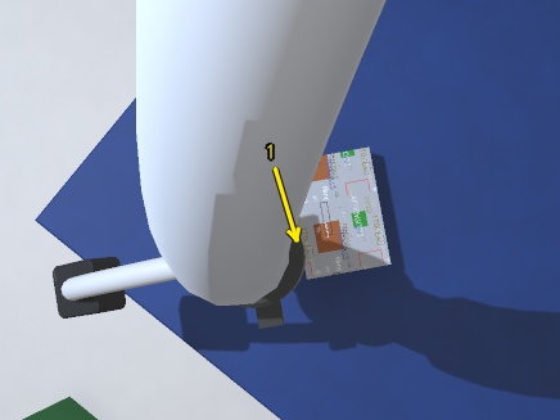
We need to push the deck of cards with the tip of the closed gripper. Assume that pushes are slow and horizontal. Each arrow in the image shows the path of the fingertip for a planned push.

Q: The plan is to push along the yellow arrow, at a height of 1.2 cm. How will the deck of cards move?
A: It slides along with almost no turn.
